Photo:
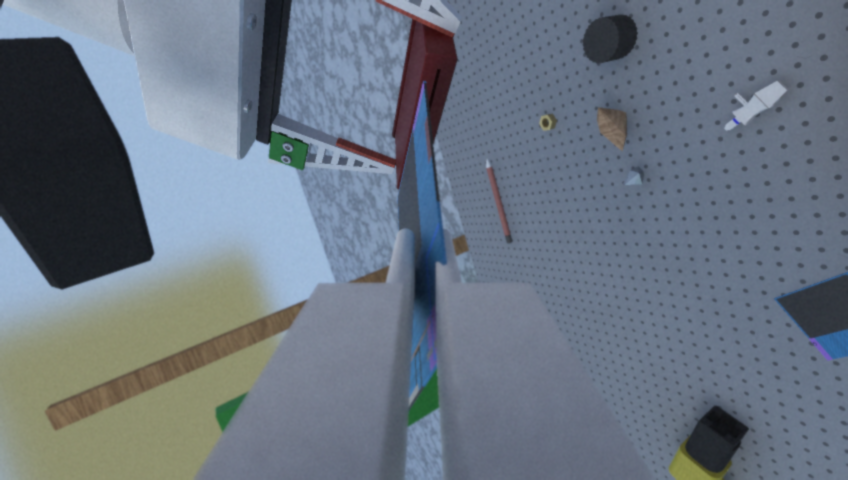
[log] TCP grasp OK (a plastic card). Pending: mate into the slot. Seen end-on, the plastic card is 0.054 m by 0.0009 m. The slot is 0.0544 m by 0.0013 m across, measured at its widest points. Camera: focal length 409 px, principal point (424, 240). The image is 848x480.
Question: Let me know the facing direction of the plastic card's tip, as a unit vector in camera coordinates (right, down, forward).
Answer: [-0.06, -0.80, 0.59]
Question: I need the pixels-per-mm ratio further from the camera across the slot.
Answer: 2.1
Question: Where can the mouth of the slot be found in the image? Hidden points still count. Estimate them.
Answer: (422, 134)
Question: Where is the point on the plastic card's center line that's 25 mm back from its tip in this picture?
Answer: (413, 197)
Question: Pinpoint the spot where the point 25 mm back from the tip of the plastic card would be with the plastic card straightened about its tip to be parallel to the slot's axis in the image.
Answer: (413, 197)
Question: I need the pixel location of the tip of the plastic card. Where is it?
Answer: (409, 146)
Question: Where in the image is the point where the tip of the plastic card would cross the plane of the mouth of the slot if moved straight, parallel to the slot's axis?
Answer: (408, 131)
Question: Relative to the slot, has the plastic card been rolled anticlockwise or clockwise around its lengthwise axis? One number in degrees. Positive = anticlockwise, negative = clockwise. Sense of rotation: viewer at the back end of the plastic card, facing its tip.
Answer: 0
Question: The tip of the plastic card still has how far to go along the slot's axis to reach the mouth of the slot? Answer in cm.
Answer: 0.9 cm
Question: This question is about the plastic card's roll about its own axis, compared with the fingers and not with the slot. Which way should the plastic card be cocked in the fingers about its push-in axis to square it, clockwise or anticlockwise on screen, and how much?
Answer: anticlockwise, 12°
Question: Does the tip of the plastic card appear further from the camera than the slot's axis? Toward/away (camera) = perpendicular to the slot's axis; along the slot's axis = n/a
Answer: No
